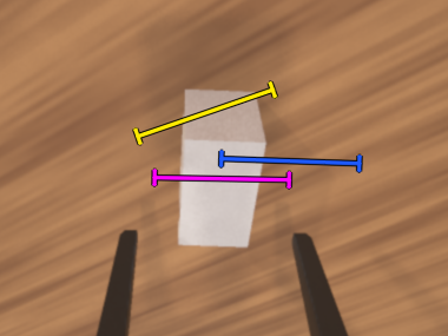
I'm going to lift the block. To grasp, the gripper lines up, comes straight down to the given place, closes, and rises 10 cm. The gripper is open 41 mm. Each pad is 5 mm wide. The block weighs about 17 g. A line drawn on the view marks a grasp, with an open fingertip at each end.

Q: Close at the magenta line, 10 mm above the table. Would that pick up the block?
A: Yes.
